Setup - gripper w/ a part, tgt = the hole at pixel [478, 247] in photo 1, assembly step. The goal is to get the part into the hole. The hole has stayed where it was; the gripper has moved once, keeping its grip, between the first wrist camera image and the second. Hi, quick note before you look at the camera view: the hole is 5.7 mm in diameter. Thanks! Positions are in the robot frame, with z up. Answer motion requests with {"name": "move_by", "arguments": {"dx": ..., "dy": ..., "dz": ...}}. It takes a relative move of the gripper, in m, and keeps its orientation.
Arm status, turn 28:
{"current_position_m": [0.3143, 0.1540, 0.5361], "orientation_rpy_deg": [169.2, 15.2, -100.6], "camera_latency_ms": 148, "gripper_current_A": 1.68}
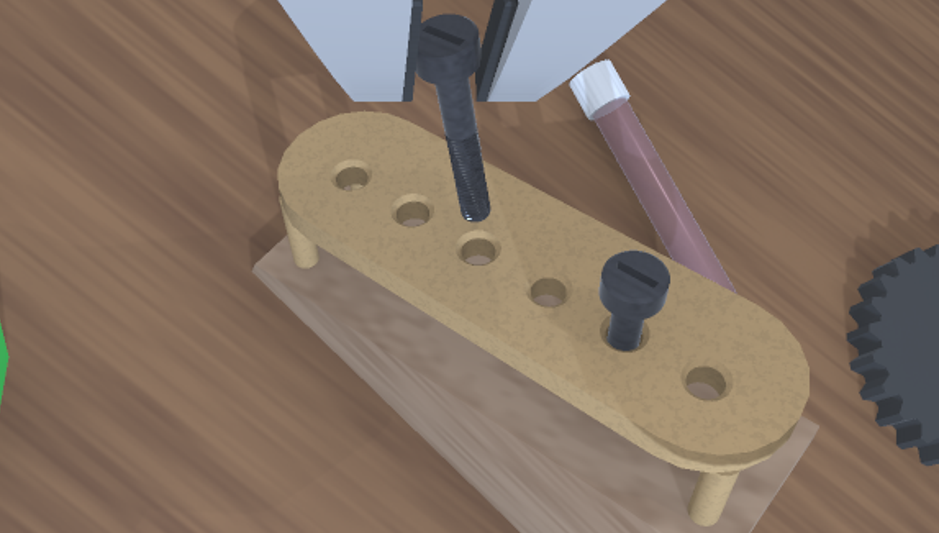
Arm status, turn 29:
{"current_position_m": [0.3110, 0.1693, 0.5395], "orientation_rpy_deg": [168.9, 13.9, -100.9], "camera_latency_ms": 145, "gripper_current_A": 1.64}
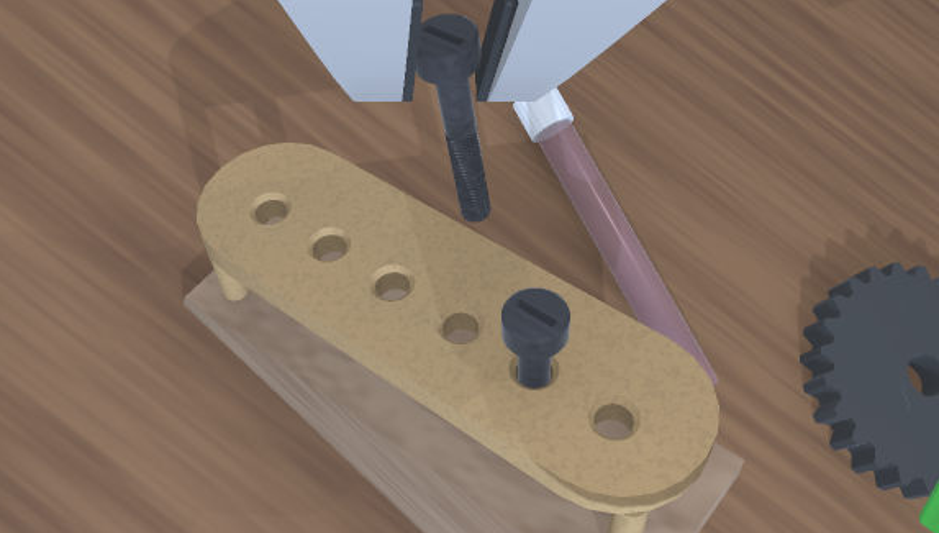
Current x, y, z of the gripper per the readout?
[0.3110, 0.1693, 0.5395]
